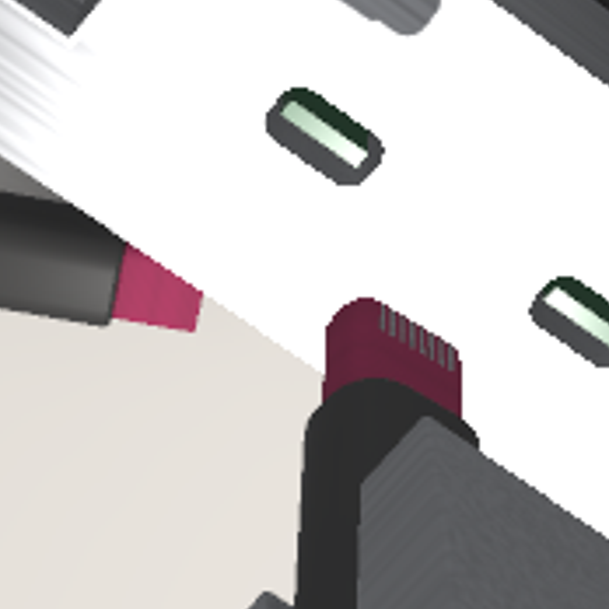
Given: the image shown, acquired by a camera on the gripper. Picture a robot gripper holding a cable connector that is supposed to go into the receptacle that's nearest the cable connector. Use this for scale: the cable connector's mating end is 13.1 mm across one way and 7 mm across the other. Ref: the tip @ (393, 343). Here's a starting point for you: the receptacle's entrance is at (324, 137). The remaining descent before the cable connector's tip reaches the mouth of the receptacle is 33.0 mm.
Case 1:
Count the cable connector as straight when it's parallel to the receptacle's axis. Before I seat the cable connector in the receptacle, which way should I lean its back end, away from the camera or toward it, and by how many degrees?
Toward the camera, by 9 degrees.

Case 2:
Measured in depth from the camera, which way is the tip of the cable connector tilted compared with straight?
Toward the camera

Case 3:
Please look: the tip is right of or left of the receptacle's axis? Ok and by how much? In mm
right, 7.5 mm

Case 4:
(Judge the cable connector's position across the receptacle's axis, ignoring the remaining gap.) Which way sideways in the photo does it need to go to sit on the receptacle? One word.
left

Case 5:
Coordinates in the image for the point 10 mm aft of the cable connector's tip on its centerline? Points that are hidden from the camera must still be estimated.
(393, 422)

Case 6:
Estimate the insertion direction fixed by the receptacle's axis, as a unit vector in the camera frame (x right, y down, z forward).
[-0.01, -0.31, 0.95]

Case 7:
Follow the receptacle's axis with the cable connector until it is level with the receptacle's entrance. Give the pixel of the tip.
(392, 169)

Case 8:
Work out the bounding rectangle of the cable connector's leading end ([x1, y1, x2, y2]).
[326, 295, 460, 389]

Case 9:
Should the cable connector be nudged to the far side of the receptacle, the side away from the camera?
No

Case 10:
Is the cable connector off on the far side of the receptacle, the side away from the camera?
Yes

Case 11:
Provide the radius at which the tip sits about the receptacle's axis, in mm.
8.4 mm
